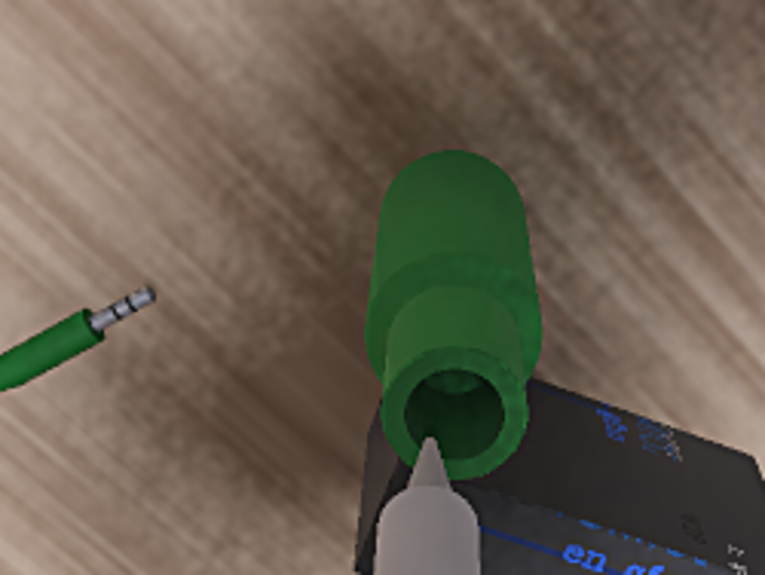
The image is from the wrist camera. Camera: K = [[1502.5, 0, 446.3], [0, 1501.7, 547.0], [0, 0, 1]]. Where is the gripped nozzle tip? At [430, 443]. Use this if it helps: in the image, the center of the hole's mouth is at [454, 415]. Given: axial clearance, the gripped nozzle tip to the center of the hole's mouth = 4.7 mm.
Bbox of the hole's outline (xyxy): [404, 369, 504, 460]
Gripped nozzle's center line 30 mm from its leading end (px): [427, 547]
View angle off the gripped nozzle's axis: 25°
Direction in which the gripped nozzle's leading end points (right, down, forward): [0.00, -0.49, 0.87]
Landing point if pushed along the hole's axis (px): [430, 428]
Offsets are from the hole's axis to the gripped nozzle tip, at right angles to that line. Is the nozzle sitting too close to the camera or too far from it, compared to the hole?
Too far
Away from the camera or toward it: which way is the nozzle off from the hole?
away
